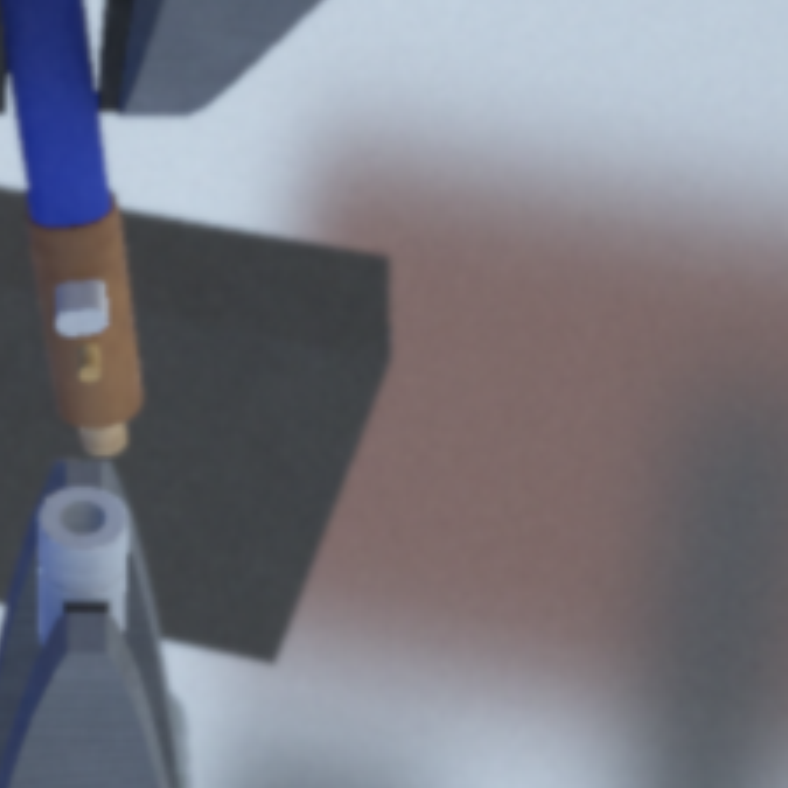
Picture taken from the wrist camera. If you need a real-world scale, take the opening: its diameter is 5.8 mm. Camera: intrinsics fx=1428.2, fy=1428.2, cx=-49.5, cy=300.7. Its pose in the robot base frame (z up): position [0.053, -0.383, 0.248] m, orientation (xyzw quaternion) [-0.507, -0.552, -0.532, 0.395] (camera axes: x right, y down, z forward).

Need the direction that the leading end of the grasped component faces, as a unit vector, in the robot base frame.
[0.83, 0.50, 0.25]
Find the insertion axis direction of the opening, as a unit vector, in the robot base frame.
[0.82, 0.57, 0.11]
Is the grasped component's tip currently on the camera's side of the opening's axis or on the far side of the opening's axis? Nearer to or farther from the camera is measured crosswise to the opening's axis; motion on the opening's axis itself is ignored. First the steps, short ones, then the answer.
Leading end at (104, 442), opening at (82, 517)
Gap along the axis ≈ 15.9 mm
Pushed straight in, it lands at (102, 533)
Its miss has a component of 15.4 px towards the camera
Scale that way ≈ 6.03 px/mm
Offset = 15.4 / 6.03 = 2.6 mm
So: camera's side
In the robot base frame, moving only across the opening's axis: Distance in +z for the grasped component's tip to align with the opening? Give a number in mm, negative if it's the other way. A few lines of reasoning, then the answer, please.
Move right ≈ -2.5 mm, along [-0.16, 0.04, 0.99]
Move away from the camera ≈ 2.6 mm, along [-0.56, 0.82, -0.12]
z: -2.5 × 0.99 + 2.6 × -0.12 = -2.8 mm
So: -2.8
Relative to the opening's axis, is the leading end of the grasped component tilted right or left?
right
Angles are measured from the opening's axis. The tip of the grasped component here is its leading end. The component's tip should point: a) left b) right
a
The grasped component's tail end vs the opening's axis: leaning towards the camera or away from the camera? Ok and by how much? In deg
away, 5°
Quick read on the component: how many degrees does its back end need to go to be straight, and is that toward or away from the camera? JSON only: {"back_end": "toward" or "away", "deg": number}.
{"back_end": "toward", "deg": 5}
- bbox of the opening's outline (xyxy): [60, 500, 106, 534]
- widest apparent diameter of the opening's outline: 46 px
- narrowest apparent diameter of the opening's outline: 34 px
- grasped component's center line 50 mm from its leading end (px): (48, 51)
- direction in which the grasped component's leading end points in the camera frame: [0.17, 0.82, 0.55]
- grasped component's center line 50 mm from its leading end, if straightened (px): (115, 67)
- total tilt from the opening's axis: 9°
